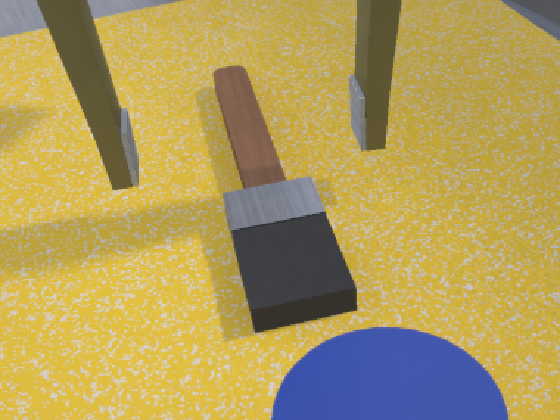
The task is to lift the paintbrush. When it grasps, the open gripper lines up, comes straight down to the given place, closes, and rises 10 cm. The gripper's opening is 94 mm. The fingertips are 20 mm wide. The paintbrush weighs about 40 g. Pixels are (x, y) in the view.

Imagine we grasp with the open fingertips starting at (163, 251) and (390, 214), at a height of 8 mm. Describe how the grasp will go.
It's held firmly, and lifts cleanly.
